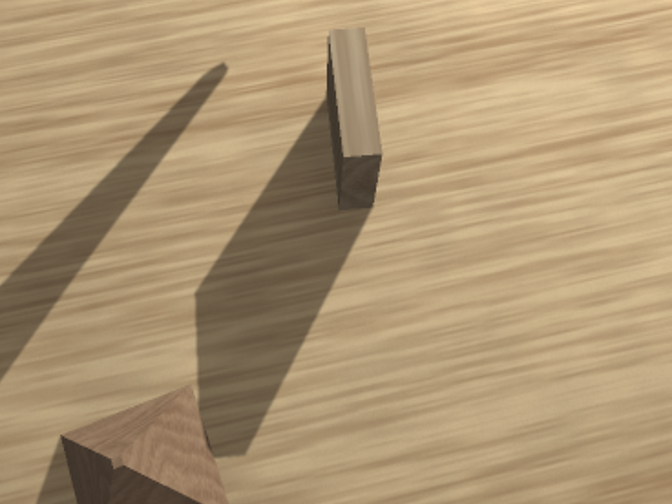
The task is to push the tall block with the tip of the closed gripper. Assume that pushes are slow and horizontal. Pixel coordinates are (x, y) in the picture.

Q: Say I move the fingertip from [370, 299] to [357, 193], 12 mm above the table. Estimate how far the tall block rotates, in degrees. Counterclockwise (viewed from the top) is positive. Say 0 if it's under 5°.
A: 0
